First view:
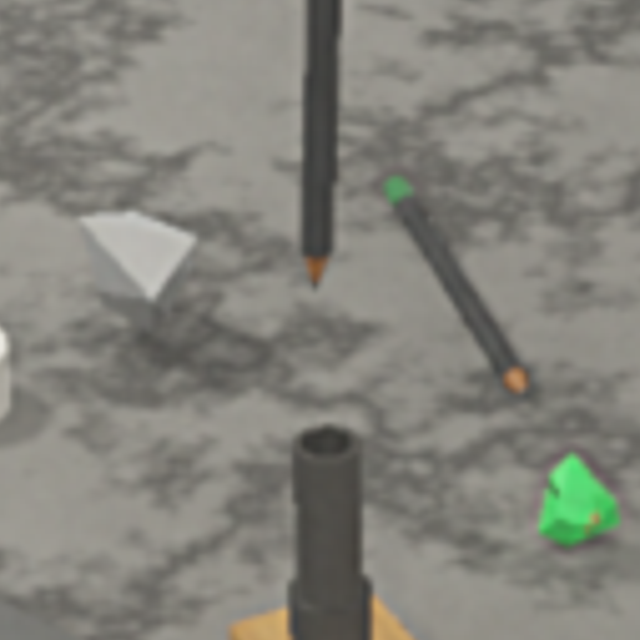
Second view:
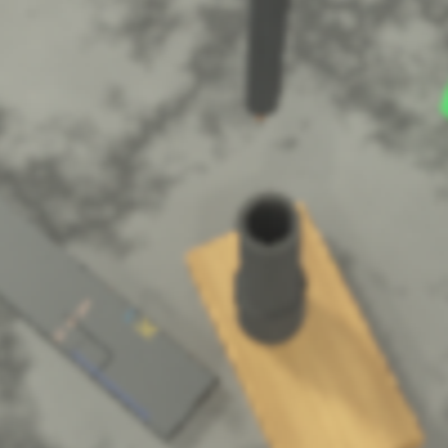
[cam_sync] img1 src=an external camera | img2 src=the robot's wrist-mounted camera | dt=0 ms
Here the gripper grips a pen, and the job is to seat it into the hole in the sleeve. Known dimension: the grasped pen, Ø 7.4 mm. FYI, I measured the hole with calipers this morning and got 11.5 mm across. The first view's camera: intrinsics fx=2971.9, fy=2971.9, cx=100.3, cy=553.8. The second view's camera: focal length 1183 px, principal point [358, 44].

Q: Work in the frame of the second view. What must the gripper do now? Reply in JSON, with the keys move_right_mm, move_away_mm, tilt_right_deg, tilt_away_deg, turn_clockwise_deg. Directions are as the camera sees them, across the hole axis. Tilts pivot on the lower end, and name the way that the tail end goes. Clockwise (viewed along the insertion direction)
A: {"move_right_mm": 1.5, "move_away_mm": -7.4, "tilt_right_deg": -3, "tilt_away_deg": 2, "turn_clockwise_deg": 0}

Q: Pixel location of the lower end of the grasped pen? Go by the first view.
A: [315, 288]

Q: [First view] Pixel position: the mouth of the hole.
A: [326, 442]

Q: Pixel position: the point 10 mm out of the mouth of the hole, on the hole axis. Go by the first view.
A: [325, 403]

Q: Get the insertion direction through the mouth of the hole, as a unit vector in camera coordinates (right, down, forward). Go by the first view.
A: [0.06, 0.82, 0.56]

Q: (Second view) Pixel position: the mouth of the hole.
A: [269, 221]

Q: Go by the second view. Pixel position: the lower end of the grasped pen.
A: [260, 121]

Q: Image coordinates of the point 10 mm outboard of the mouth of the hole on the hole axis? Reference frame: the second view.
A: [269, 203]

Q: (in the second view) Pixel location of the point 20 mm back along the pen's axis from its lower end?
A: [263, 75]

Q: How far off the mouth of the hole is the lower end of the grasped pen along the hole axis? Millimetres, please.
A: 34.2 mm

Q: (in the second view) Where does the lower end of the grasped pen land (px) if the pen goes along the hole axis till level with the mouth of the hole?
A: [262, 192]

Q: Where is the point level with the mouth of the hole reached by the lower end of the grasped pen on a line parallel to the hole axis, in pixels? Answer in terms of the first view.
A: [318, 425]

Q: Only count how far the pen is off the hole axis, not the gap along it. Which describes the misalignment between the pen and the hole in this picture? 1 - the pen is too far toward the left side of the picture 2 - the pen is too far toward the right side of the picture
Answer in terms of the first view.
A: 1

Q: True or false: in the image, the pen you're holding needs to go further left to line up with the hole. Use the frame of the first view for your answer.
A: False
